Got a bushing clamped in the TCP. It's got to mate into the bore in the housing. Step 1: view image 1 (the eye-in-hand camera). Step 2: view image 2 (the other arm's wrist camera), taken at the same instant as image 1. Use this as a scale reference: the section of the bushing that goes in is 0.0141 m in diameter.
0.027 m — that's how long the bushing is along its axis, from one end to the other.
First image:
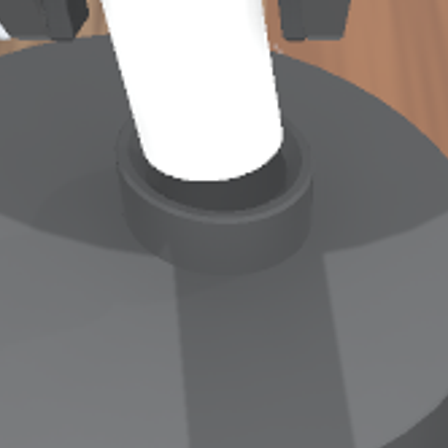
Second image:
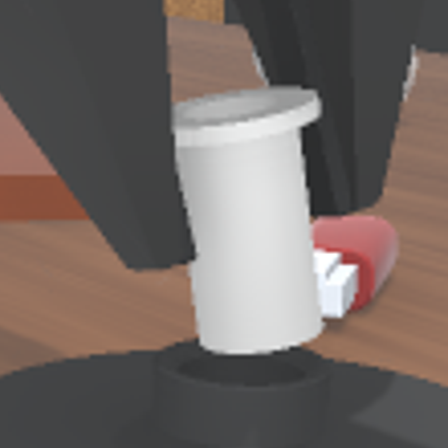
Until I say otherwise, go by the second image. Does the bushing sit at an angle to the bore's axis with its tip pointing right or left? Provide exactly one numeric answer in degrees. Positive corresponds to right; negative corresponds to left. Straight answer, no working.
+10

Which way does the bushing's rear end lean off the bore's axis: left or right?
Left

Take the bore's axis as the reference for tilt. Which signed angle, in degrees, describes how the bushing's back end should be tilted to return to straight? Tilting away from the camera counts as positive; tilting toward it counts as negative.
+2°

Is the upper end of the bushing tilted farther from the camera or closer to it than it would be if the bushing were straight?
closer

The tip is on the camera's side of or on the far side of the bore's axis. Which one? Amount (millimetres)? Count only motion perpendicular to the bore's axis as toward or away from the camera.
Camera's side, 2.7 mm
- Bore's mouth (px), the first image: (216,152)
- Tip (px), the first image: (212,138)
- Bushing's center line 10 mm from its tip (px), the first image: (191,38)
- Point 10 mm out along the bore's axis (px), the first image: (212,63)
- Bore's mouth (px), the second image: (241,360)
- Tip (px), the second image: (260,333)
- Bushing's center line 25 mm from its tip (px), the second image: (232,121)
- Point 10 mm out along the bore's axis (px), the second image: (245,277)
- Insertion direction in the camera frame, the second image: [0.00, 0.96, 0.28]
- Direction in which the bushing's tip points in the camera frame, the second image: [0.18, 0.94, 0.28]
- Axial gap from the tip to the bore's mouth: 4.2 mm
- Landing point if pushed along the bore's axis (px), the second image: (259,367)
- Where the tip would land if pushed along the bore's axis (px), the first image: (214,173)
